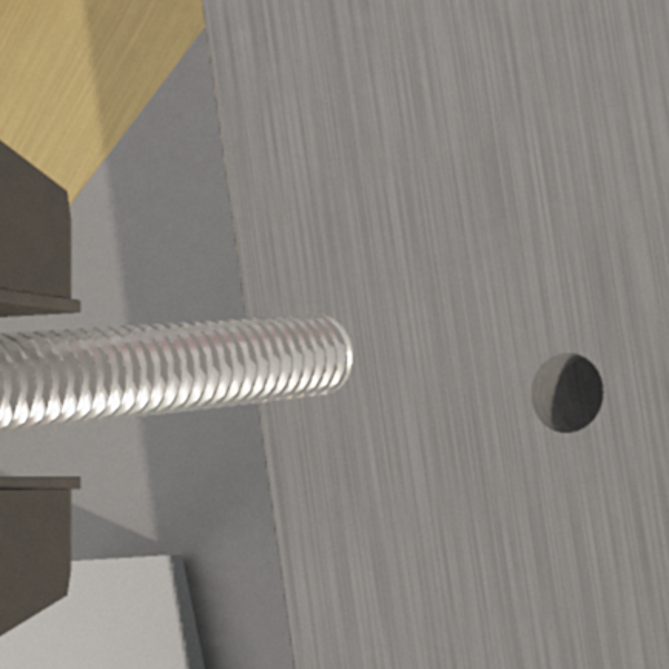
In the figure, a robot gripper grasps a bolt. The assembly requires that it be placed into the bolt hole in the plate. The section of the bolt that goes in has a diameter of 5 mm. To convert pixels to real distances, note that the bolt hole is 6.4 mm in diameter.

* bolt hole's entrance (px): [566, 392]
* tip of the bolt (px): [323, 354]
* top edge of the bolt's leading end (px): [324, 314]
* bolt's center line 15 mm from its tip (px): [150, 369]
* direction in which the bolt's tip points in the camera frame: [0.61, -0.11, 0.79]
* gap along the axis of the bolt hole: 37.4 mm
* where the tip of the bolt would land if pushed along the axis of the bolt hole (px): [586, 383]
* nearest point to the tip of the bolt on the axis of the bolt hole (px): [300, 367]

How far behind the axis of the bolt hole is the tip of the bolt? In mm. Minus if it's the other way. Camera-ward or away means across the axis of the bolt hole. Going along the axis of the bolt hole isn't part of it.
-1.6

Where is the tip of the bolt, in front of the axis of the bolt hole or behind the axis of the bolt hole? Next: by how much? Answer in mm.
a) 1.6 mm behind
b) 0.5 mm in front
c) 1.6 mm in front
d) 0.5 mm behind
c

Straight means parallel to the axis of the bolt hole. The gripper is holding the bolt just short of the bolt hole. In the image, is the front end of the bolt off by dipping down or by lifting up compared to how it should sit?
up

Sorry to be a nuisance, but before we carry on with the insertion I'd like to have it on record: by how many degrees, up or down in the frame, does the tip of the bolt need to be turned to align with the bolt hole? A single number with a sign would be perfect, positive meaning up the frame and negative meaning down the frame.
-7°

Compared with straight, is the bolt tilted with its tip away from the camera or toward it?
It's tilted with its tip toward the camera.

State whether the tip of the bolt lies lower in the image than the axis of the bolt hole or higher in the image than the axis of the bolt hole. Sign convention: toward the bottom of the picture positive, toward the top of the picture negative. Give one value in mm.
-0.9

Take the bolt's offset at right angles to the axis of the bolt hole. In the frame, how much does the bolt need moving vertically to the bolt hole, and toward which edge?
0.9 mm, toward the bottom edge
